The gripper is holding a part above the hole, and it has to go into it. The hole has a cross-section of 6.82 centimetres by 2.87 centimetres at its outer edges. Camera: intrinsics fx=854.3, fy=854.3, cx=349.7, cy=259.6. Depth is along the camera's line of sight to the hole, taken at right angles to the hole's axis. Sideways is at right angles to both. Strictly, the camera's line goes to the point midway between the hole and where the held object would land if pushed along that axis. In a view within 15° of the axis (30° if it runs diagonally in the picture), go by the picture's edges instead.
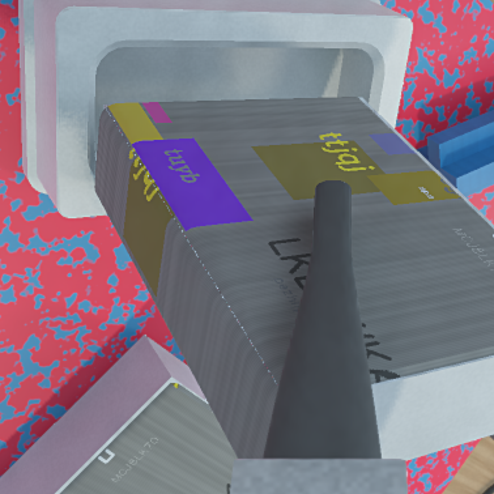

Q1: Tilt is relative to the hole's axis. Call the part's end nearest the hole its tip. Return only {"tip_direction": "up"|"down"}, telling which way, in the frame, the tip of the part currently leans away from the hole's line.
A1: {"tip_direction": "up"}

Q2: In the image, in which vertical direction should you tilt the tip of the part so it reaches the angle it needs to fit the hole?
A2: Down

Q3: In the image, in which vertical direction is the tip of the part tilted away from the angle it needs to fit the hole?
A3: Up

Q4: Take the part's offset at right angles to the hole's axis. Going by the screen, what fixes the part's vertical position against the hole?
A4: Bring it higher

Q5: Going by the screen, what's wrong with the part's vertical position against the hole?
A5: It's low

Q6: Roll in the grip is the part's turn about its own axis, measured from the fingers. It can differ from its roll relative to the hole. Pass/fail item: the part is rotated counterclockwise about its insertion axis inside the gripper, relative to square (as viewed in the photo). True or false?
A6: False

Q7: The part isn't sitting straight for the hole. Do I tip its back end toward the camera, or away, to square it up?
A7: Toward

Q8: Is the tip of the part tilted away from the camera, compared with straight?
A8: No
